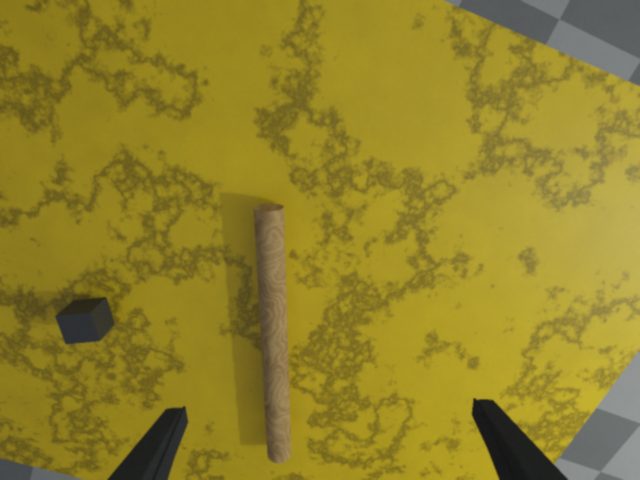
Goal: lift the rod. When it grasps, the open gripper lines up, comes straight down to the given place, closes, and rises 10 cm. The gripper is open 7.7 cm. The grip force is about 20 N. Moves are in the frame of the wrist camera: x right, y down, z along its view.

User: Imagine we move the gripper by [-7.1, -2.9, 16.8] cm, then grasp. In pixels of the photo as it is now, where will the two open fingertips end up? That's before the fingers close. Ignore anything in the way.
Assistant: [160, 267] and [275, 264]

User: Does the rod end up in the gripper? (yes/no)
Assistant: no
